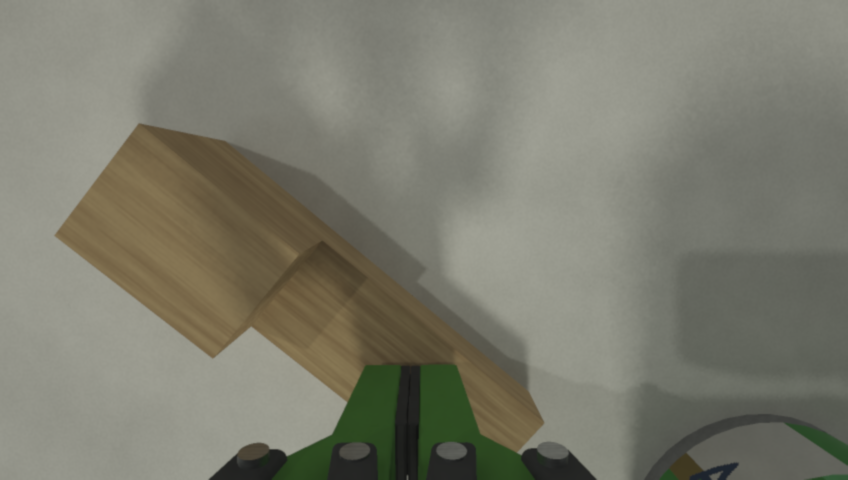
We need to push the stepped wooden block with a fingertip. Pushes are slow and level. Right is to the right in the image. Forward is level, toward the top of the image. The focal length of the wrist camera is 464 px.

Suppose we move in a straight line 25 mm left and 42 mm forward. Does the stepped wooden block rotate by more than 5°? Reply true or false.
true

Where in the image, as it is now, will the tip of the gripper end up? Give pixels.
(300, 218)

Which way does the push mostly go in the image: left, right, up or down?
up

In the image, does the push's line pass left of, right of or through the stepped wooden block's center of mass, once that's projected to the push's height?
Right of it

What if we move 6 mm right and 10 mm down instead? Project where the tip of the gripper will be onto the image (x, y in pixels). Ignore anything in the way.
(433, 375)

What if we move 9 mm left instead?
(374, 392)

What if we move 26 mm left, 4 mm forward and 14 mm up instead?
(281, 404)

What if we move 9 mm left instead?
(372, 392)

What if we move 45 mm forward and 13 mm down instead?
(411, 200)
